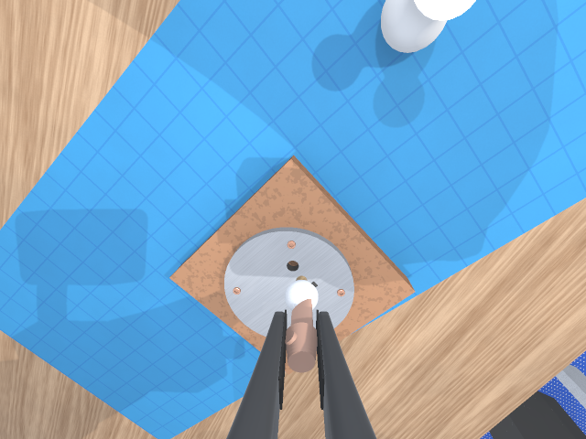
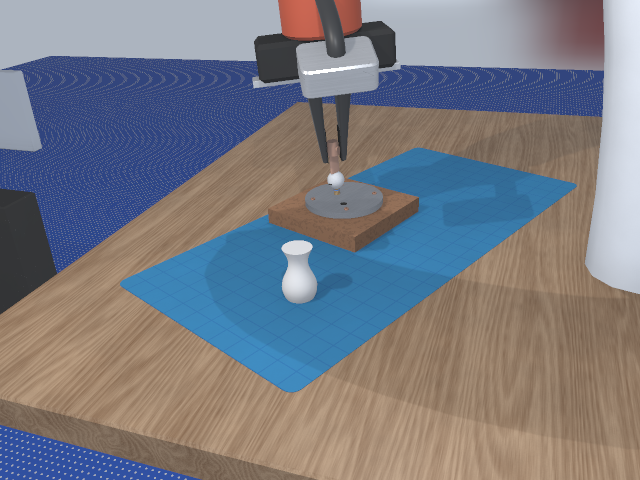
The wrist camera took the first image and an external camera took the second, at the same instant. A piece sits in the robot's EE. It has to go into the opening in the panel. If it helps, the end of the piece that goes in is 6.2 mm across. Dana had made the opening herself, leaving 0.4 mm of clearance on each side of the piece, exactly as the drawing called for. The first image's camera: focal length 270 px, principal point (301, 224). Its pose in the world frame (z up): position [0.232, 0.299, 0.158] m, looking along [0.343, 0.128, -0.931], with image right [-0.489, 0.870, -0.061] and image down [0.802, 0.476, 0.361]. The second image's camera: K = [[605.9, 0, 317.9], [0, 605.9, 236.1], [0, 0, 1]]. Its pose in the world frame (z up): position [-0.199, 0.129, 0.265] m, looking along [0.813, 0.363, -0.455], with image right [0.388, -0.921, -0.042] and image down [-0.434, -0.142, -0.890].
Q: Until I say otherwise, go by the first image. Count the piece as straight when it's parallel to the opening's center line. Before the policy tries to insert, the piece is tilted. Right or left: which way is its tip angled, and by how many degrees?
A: Left, 3 degrees
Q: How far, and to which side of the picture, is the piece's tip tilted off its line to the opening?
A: 3° to the left
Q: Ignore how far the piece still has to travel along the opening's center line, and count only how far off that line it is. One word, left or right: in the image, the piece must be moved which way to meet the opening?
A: left
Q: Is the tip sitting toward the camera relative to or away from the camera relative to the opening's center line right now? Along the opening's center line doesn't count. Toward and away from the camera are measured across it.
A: Away
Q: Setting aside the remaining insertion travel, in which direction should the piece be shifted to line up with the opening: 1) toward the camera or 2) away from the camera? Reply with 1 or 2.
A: 1
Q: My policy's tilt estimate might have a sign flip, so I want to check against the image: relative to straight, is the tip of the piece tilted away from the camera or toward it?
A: The tip is tilted away from the camera.
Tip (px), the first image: (301, 280)
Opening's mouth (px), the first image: (292, 266)
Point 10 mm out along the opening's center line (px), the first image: (291, 275)
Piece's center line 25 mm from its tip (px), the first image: (301, 309)
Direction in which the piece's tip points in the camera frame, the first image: [0.00, -0.34, 0.94]
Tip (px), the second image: (337, 193)
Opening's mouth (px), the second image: (343, 203)
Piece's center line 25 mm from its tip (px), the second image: (334, 170)
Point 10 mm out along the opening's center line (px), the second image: (343, 194)
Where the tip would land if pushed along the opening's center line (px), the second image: (337, 202)
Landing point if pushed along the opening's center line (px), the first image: (302, 271)
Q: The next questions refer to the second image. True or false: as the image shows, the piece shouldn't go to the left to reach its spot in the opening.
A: True
